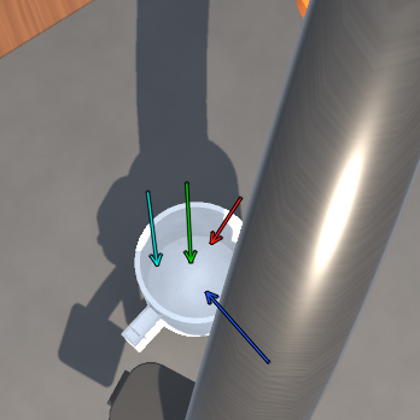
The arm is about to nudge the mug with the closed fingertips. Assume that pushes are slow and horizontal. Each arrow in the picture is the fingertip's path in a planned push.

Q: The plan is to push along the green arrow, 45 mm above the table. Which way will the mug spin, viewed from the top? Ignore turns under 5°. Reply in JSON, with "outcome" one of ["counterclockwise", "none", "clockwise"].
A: {"outcome": "none"}

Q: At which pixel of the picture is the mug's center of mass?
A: (190, 281)

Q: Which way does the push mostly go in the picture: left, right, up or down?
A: down

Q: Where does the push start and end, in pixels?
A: From (186, 183) to (190, 261)
